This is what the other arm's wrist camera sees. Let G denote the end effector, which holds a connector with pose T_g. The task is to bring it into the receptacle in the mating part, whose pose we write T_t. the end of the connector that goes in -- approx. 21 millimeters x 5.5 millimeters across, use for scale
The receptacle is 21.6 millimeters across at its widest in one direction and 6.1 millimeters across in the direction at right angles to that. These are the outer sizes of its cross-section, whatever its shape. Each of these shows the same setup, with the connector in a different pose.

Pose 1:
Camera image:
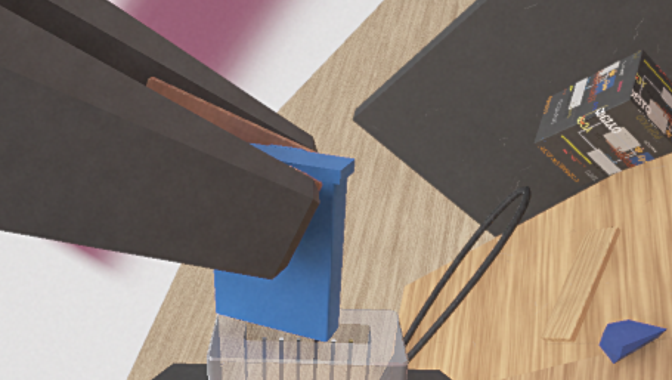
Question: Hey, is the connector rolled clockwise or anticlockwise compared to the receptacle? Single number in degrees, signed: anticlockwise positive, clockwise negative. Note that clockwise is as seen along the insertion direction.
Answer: -23

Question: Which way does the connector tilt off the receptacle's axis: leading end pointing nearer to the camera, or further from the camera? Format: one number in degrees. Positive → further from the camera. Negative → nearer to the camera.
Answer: 0

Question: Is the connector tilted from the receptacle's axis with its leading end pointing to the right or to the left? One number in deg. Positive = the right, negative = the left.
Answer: 0

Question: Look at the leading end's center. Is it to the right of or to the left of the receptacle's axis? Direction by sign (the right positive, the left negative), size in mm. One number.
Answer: -5.4

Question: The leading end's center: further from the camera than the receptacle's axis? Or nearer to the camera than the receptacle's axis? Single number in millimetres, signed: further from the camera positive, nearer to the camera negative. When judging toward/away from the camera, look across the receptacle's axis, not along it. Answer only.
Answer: 0.3

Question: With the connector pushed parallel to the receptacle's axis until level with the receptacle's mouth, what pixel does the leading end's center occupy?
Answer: [276, 330]

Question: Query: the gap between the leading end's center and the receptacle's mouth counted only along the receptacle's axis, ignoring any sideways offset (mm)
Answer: 2.0

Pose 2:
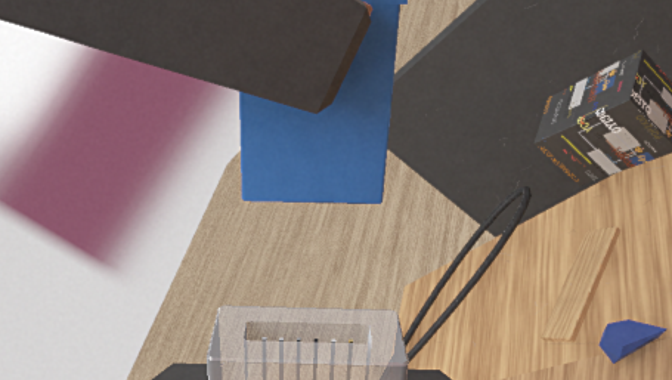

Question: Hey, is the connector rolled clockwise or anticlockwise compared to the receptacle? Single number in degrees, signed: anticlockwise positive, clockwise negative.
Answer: 0

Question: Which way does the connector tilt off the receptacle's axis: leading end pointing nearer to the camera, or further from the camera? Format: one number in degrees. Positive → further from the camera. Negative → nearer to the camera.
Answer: 0

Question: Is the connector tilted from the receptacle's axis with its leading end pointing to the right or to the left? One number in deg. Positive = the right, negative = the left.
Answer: 0

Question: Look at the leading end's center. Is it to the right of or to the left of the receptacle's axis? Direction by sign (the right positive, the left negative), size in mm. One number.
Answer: 0.0

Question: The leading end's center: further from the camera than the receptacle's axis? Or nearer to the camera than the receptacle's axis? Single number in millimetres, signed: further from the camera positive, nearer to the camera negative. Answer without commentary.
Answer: 0.0

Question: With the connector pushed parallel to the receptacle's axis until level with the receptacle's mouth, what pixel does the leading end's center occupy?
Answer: [307, 332]

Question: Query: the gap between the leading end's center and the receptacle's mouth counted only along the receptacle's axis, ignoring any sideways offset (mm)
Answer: 24.5

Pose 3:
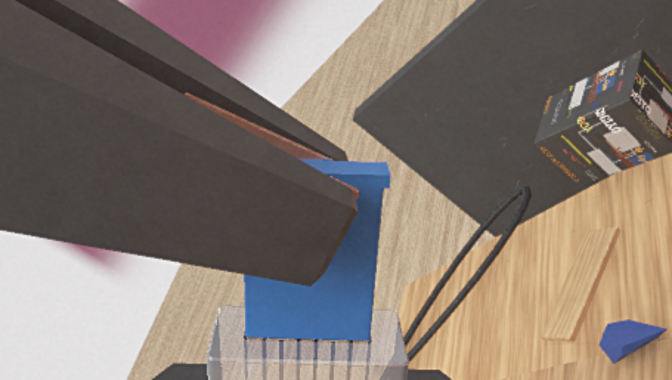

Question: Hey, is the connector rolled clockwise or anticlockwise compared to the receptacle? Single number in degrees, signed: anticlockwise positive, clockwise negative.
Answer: 0

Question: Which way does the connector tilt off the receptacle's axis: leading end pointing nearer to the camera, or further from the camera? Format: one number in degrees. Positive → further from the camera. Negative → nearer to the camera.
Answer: 0

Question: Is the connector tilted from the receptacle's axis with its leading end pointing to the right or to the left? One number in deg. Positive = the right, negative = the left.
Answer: 0

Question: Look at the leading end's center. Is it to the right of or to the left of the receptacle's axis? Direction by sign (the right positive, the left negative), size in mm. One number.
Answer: 0.0

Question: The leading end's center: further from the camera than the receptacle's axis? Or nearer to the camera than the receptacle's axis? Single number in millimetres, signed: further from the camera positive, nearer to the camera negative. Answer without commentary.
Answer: 0.0

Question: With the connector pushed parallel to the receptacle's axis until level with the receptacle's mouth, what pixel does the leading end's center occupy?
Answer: [307, 332]

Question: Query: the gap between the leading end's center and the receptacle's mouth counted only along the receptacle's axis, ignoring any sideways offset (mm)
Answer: 0.1

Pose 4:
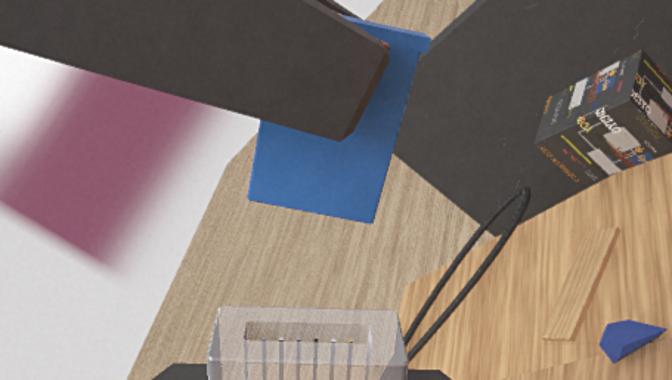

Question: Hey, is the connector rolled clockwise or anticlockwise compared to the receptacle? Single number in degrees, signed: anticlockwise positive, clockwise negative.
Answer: 0

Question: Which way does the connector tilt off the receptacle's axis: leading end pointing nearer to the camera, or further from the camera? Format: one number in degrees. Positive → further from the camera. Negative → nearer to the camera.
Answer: -1

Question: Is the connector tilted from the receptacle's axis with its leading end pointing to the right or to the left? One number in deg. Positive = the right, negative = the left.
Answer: -10

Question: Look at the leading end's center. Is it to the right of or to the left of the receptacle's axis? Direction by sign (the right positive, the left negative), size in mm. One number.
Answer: -0.2

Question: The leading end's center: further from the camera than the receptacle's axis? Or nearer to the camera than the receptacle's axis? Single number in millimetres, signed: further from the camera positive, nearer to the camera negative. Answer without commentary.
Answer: 7.2

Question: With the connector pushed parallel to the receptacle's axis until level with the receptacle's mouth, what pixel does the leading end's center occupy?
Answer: [307, 310]

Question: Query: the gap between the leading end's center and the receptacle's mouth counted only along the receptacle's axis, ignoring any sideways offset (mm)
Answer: 19.9

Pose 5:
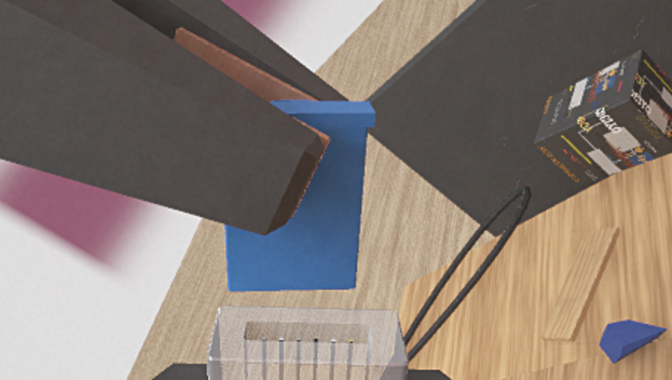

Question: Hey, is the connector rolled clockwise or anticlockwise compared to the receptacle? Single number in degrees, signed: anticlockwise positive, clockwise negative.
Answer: 5

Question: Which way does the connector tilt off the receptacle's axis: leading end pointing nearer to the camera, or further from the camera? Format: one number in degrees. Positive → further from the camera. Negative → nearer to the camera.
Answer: 2

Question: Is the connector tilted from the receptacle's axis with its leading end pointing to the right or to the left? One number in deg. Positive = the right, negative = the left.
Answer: 0

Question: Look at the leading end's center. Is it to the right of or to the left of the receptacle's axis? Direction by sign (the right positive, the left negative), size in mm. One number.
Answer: -3.0

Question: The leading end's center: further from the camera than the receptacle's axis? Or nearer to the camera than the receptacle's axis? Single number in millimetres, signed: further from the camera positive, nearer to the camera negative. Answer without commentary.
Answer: 1.5

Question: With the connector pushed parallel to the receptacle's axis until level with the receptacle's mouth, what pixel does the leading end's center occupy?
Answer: [290, 327]

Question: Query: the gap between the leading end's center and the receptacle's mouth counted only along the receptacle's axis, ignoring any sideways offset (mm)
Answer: 8.7
